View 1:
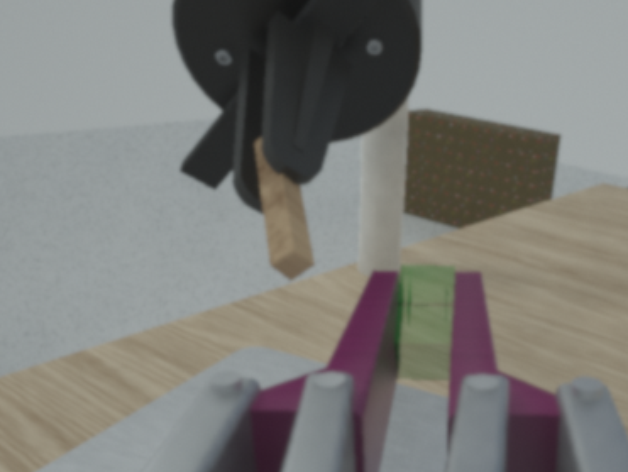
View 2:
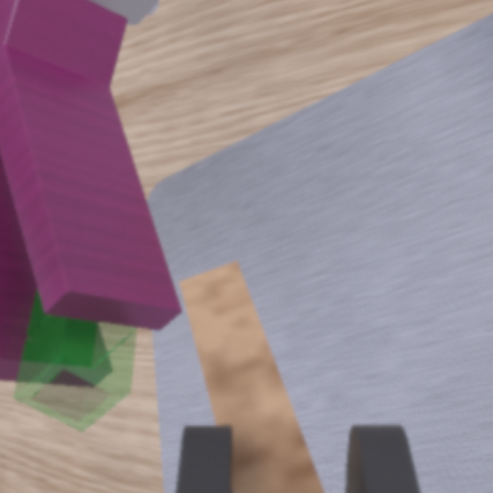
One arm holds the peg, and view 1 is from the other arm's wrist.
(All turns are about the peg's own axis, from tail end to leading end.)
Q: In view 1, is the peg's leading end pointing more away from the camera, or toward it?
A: toward

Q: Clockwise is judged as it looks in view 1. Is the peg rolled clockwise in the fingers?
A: yes

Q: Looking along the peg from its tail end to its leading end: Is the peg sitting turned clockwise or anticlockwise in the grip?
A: anticlockwise

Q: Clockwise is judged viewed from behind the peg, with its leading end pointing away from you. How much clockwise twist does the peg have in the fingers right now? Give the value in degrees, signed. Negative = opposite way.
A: -16.5

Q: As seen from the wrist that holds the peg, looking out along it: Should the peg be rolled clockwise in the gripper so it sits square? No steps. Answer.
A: yes
